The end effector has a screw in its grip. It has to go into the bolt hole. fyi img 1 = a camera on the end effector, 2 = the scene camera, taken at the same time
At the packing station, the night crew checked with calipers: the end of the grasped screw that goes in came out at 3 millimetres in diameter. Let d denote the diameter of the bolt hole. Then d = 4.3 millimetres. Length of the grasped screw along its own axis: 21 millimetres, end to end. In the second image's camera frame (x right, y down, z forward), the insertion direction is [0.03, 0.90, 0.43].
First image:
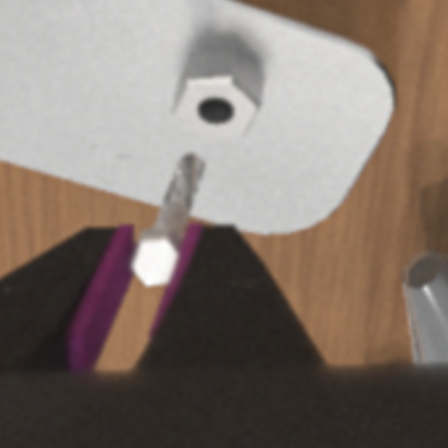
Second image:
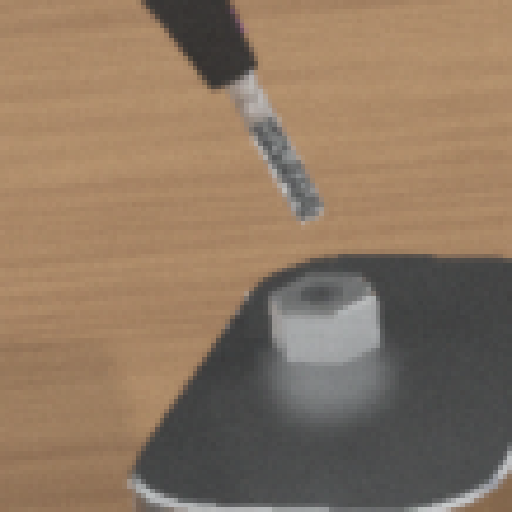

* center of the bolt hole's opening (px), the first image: [215, 110]
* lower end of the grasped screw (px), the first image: [191, 165]
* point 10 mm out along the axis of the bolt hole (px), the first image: [204, 176]
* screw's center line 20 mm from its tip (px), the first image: [158, 258]
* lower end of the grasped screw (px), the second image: [311, 213]
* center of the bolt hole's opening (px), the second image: [322, 292]
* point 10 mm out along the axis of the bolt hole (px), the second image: [312, 195]
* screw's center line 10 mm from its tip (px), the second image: [263, 125]
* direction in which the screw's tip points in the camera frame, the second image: [0.38, 0.80, 0.47]
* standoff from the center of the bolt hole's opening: 8.8 mm
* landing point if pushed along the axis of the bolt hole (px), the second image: [320, 299]
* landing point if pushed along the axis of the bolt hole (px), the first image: [202, 107]
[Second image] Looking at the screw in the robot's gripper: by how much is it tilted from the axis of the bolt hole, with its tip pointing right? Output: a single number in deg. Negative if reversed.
21
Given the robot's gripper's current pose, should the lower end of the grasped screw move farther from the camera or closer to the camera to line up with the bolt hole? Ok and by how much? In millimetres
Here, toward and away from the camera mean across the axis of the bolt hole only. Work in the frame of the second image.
farther, 1.5 mm
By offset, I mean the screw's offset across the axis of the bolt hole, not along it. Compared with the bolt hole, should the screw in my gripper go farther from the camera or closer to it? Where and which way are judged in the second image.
It should go farther from the camera.
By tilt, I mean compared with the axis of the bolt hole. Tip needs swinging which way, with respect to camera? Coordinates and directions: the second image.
Toward the camera.
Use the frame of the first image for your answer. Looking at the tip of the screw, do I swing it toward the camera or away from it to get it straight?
Toward
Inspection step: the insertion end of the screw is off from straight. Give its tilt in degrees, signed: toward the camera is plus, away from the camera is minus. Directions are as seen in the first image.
-21°
